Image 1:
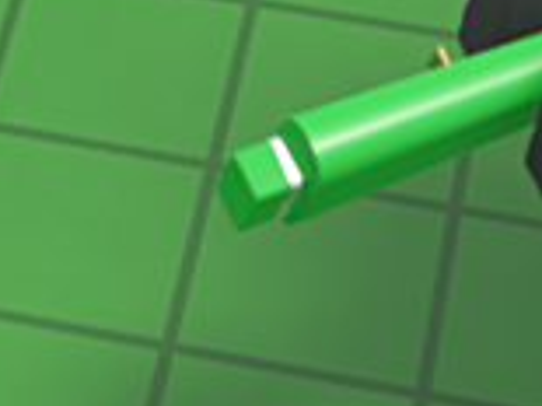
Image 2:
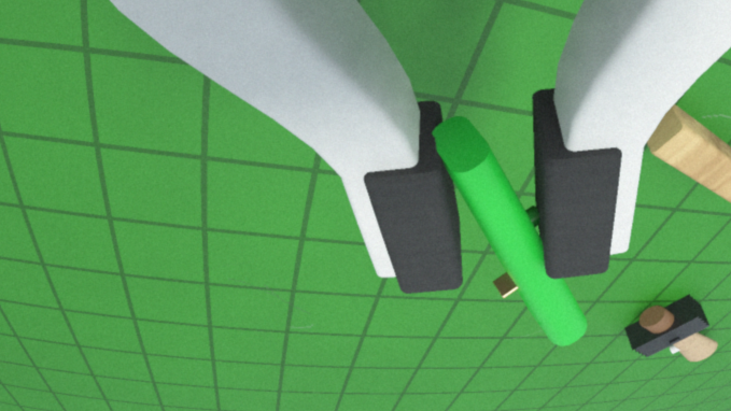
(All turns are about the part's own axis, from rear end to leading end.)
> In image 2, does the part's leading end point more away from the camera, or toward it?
away
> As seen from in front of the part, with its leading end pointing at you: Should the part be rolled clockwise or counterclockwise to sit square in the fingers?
counterclockwise
